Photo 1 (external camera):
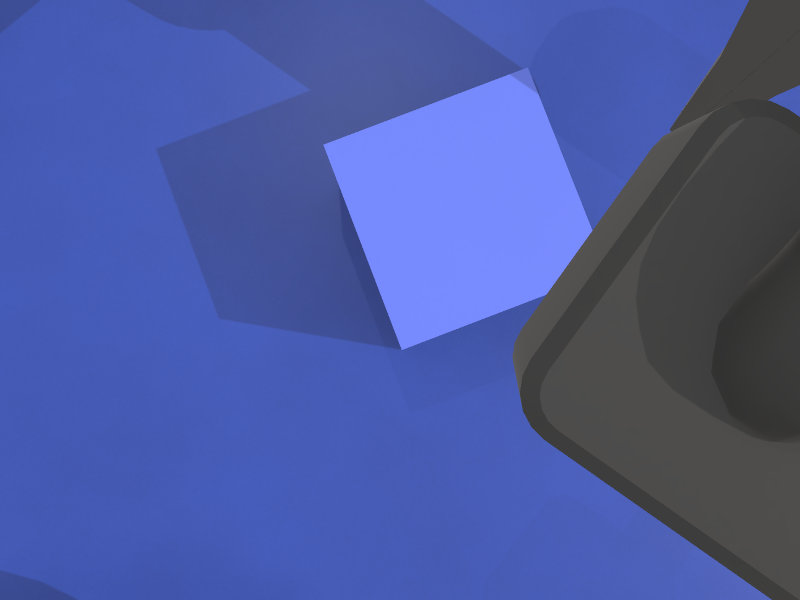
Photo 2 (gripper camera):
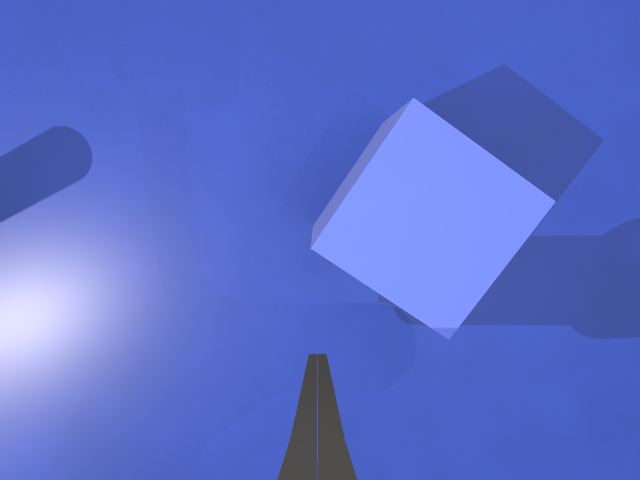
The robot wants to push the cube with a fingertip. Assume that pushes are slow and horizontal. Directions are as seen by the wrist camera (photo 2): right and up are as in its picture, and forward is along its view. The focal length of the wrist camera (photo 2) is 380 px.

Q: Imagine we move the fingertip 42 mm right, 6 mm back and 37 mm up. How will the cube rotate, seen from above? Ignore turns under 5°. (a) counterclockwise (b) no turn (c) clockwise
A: a

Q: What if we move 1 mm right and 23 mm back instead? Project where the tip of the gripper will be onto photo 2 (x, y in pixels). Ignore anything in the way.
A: (320, 382)

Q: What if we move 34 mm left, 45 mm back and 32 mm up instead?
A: (168, 280)
